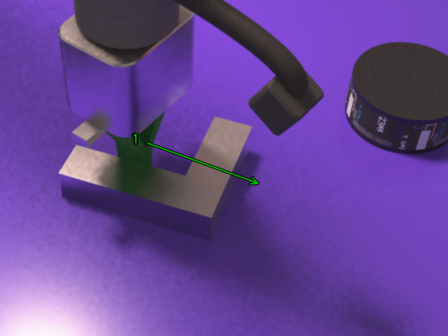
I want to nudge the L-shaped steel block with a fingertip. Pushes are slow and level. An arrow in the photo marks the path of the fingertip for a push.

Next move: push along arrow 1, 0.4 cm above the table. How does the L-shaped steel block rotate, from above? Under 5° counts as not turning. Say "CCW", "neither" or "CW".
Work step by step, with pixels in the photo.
The push goes from (147, 142) to (257, 183).
In the photo, it goes mostly right.
The center of mass is at (170, 181). Projected to the push's height, it's at (170, 189).
The push's line passes above the center of mass.
Pushing right, above the center of mass, turns it clockwise.
Answer: CW
